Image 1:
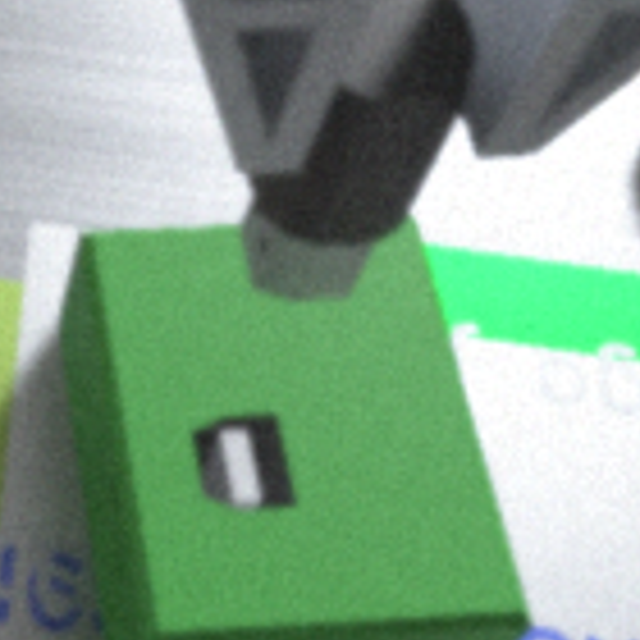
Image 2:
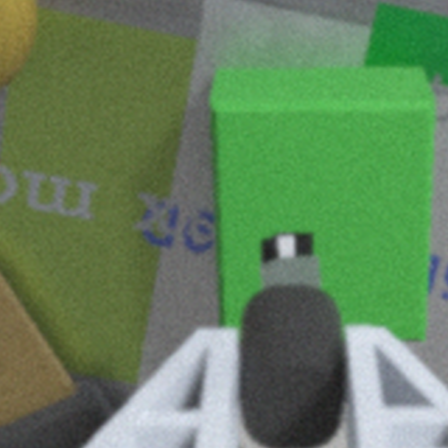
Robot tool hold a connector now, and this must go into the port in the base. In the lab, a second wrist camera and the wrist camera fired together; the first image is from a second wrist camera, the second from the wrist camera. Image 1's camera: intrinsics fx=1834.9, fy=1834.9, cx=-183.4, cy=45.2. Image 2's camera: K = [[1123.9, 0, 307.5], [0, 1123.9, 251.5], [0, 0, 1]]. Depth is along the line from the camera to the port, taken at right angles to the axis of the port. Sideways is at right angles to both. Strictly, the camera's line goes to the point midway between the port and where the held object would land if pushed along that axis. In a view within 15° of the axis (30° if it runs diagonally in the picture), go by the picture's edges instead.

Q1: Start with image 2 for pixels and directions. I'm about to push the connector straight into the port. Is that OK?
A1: Not yet. Move the connector 0.5 mm to the left and 7.2 mm away from the viewer. Then slide it straight in.
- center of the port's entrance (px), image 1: (242, 462)
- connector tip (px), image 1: (290, 257)
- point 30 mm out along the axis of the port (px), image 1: (321, 302)
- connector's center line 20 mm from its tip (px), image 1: (351, 119)
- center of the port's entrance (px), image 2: (286, 258)
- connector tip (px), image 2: (290, 283)
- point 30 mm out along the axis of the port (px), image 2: (287, 355)
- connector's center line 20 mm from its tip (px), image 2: (291, 359)
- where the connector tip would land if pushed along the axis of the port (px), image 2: (289, 214)
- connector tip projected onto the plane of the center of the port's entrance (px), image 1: (233, 385)

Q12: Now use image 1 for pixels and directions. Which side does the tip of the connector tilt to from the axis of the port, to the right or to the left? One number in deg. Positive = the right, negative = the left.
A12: 0.0

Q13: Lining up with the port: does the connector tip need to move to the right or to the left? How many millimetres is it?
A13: 3.4 mm right

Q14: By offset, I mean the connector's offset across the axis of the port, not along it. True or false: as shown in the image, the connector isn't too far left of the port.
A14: False
